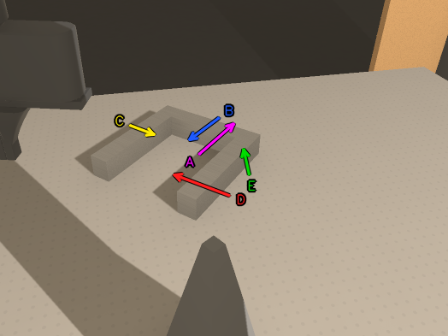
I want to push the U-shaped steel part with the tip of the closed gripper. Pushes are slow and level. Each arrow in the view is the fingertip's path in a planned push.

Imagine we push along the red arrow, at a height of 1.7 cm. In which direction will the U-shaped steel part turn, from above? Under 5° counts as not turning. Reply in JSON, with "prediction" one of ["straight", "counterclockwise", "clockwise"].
{"prediction": "clockwise"}
